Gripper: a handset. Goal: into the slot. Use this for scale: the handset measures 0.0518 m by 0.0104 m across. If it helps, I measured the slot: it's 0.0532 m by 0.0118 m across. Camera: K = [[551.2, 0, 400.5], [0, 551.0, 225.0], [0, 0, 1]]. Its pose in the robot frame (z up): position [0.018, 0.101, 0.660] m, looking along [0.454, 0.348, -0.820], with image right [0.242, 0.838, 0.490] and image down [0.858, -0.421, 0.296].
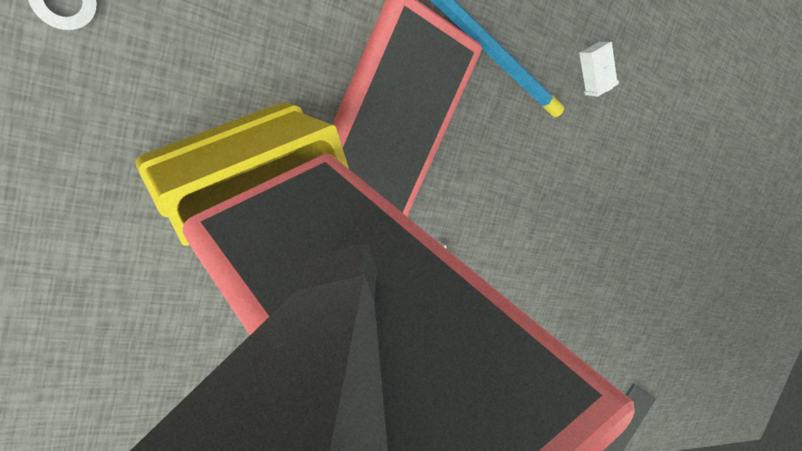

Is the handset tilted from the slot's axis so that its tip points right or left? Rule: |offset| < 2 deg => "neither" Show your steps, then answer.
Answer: Tip at [263, 195]
50 mm back along its center line: [349, 288]
If it were straight, that would be at [323, 249]
The difference has a component of 27.3 px right
At about 3.9 px/mm, that's 27.3 / 3.9 = 7.0 mm
Its rear end leans asin(7.0 / 50) = 8° that way, so its tip points left
Answer: Left
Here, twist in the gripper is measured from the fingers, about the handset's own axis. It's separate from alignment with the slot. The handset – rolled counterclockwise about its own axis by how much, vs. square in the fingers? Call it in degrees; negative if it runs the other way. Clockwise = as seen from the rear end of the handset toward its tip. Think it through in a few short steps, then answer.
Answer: Across its tip, its midline runs from [187, 232] to [330, 163]
Square in the fingers, that would run from [187, 232] to [330, 163]
So it's rolled about 0°
Answer: 0
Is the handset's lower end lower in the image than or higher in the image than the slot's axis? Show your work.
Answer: Tip at [263, 195], slot at [261, 183]
Gap along the axis ≈ 7.8 mm
Pushed straight in, it lands at [256, 189]
Its miss has a component of 5.7 px down in the image
Scale that way ≈ 3.02 px/mm
Offset = 5.7 / 3.02 = 1.9 mm
Answer: Lower
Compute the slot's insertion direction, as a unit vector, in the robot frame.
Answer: [0.00, 0.00, -1.00]
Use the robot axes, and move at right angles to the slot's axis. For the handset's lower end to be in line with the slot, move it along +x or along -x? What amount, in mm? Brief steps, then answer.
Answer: Move right ≈ 2.0 mm, along [0.28, 0.96, 0.00]
Move down in the image ≈ -1.9 mm, along [0.96, -0.28, 0.00]
x: 2.0 × 0.28 + -1.9 × 0.96 = -1.3 mm
Answer: -x, 1.3 mm
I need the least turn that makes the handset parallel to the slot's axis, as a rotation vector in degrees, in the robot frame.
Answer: [4, -16, 0]
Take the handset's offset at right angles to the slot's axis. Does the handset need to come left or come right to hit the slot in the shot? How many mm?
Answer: Right, 2.0 mm
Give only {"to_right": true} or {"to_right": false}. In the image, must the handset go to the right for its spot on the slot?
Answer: {"to_right": true}
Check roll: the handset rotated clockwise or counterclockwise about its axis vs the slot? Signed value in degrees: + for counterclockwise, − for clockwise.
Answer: 1
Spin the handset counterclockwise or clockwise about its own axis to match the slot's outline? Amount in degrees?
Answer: Clockwise, 1 deg
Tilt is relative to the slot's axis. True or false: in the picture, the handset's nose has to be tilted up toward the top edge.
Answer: False
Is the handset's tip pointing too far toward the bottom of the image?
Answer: No
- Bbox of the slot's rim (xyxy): [172, 136, 339, 234]
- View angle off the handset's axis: 38 deg
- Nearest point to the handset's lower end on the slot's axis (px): [268, 189]
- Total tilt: 17 deg
